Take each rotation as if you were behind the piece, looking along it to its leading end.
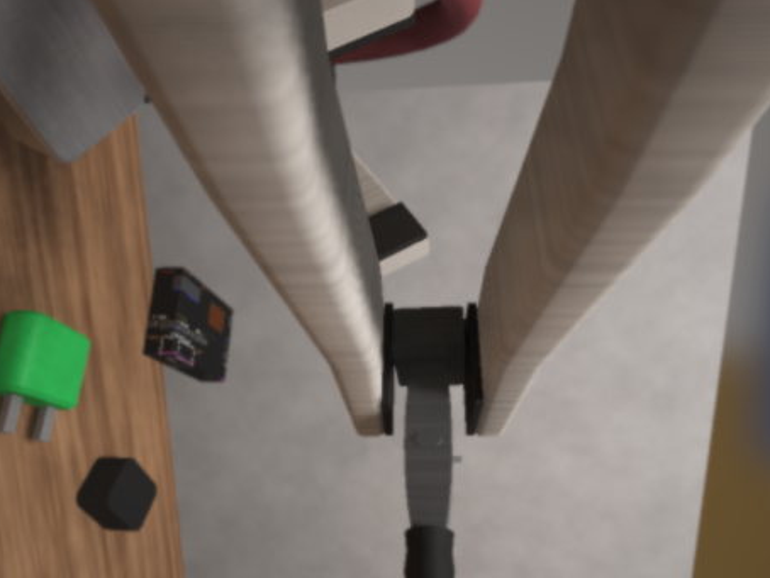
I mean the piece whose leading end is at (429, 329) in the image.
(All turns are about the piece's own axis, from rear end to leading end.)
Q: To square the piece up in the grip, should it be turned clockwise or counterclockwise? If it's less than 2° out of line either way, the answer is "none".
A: clockwise

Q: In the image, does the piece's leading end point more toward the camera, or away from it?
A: away
